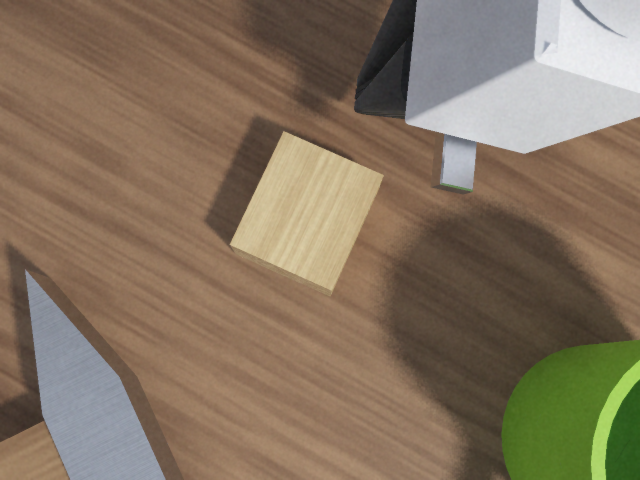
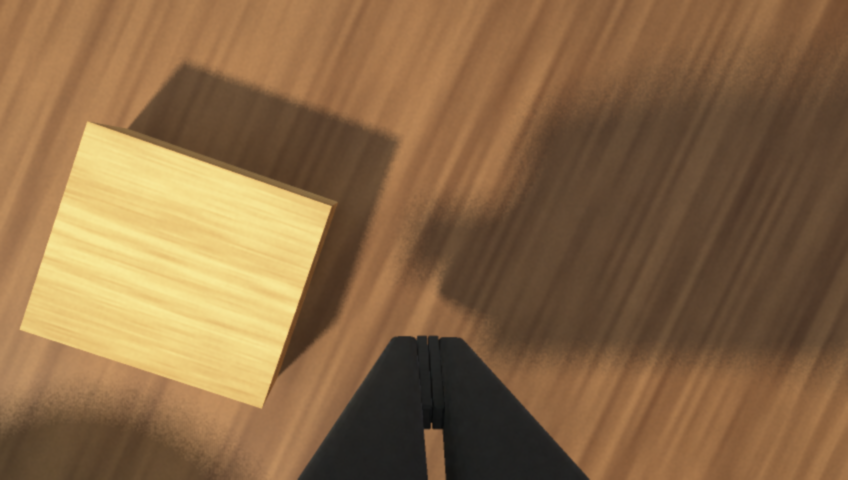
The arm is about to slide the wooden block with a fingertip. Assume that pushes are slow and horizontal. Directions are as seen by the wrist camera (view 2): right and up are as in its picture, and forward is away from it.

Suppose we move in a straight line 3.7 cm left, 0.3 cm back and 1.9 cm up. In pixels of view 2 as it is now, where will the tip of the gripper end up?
(232, 249)

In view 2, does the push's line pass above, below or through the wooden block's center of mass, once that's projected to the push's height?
Above it

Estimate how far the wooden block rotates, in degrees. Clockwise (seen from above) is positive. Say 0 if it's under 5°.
-9
